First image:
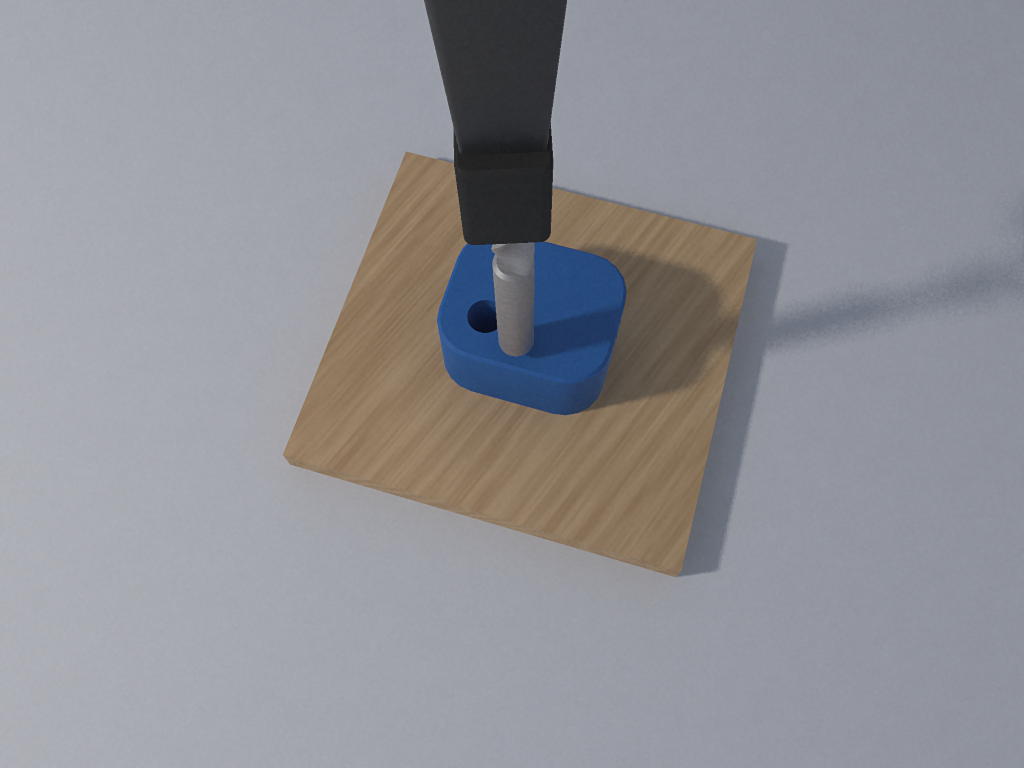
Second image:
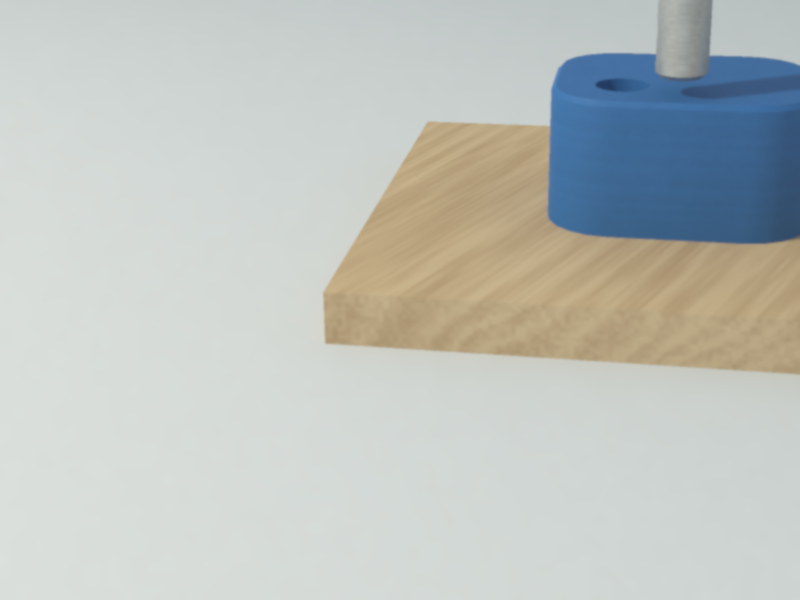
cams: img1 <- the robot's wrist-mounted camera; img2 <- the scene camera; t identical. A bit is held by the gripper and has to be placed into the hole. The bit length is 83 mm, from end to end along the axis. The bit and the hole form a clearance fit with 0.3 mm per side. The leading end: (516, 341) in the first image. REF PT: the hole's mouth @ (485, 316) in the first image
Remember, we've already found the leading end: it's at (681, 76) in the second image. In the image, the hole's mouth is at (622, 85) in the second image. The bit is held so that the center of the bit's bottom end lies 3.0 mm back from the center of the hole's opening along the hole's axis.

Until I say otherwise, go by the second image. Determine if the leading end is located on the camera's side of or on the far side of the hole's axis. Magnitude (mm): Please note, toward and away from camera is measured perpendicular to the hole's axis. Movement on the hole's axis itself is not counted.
camera's side, 5.5 mm
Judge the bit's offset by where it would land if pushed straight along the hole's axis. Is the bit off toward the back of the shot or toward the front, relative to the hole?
Toward the front
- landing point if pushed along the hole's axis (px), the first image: (516, 346)
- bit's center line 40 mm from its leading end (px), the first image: (513, 254)
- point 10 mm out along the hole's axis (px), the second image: (625, 22)
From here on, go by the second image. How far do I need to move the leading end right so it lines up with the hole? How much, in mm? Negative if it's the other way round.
-9.1
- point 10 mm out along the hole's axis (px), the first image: (484, 296)
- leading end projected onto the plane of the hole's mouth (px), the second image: (680, 95)
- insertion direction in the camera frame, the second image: [0.01, 0.92, 0.39]
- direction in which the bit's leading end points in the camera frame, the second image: [0.03, 0.92, 0.39]
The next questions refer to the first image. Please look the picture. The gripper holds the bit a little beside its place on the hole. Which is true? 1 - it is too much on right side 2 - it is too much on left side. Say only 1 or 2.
1
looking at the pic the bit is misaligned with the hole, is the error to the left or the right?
to the right
